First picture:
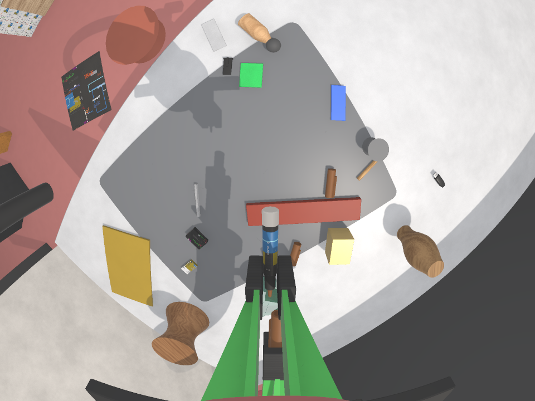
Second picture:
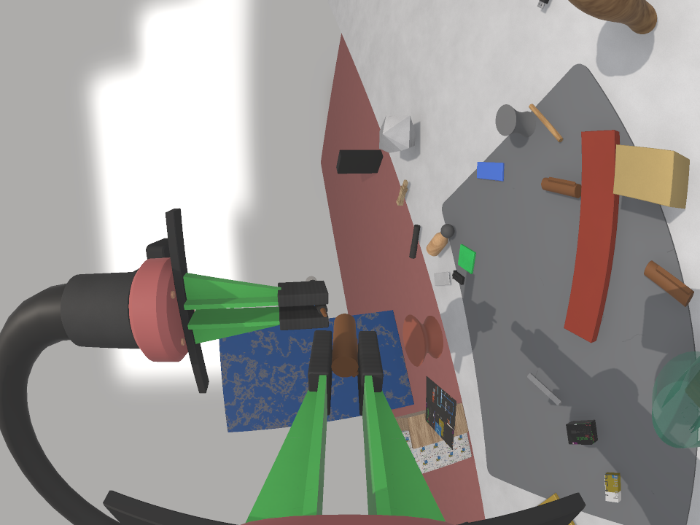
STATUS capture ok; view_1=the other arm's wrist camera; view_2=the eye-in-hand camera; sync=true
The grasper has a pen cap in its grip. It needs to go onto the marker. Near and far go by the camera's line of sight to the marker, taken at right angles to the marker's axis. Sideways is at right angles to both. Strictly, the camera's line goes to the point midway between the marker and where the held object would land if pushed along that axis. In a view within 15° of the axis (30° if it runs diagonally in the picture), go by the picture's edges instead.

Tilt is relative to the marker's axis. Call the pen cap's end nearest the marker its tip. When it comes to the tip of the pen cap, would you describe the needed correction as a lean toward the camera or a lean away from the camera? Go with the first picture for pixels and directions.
Toward
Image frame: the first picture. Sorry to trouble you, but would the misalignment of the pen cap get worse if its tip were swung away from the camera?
Yes
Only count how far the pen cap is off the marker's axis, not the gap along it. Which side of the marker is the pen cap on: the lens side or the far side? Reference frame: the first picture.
the far side
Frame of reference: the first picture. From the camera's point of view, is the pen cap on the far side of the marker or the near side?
The far side
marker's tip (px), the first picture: [269, 296]
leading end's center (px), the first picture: [279, 313]
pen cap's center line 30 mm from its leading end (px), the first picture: [277, 343]
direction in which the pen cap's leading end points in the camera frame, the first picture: [0.02, -0.99, -0.13]
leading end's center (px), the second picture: [344, 322]
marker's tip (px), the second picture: [325, 315]
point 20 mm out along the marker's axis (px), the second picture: [331, 331]
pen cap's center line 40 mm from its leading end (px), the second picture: [344, 366]
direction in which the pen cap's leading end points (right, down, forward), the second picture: [-0.01, -0.32, 0.95]
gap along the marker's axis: 0.0244 m
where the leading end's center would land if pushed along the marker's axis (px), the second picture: [335, 304]
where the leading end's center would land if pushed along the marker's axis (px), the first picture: [280, 289]
